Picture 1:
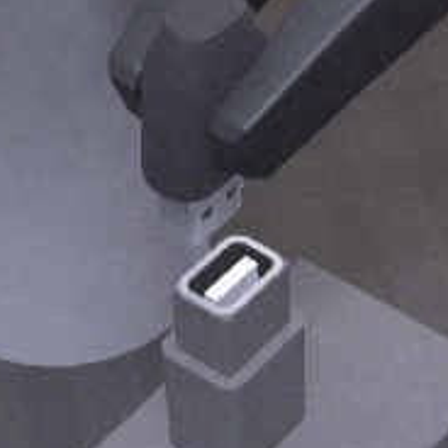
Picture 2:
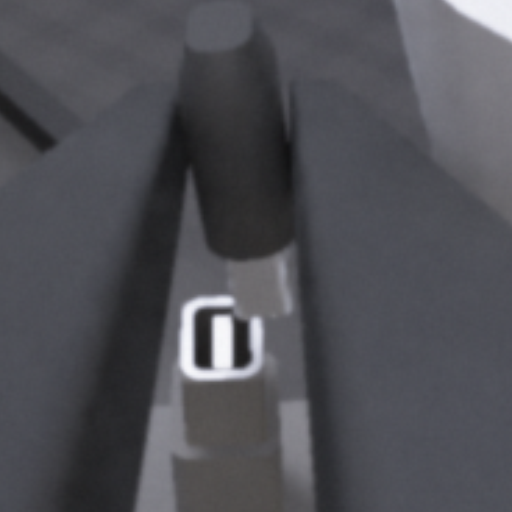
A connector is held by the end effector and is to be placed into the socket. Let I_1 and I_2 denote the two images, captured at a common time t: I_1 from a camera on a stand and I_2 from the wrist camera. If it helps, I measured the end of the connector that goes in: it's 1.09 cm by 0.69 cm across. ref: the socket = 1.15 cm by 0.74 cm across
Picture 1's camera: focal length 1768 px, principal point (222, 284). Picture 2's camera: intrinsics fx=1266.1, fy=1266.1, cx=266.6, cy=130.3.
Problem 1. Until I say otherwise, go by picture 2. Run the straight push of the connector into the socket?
No. Tilt the connector's rear end 6 degrees right, pivoting on its tip. Move the connector 5.3 mm left. Then slide it straight in.
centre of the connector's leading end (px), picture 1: (198, 216)
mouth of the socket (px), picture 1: (230, 274)
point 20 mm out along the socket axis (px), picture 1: (225, 166)
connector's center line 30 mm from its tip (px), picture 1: (204, 53)
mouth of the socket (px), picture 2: (221, 336)
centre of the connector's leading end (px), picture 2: (263, 287)
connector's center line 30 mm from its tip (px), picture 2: (227, 79)
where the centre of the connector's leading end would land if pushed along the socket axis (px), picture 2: (264, 334)
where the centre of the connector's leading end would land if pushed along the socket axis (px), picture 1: (200, 257)
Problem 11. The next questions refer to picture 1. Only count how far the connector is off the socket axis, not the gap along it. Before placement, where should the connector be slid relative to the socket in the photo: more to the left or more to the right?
It should be slid more to the right.
